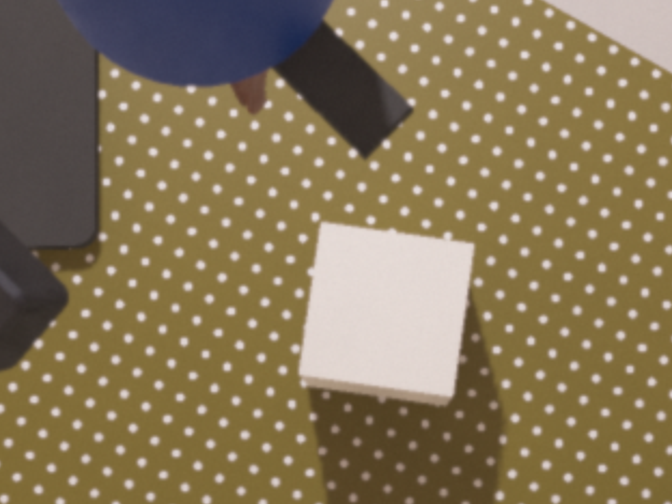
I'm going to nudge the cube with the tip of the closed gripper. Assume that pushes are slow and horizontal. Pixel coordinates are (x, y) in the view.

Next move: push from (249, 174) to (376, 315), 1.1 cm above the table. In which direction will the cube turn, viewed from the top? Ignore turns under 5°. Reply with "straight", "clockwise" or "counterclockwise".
clockwise
